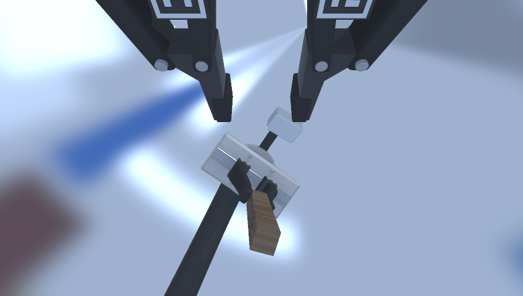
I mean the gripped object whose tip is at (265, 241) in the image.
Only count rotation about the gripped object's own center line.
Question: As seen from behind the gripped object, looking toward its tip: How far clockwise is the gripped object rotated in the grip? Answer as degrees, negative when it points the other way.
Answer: 17.7
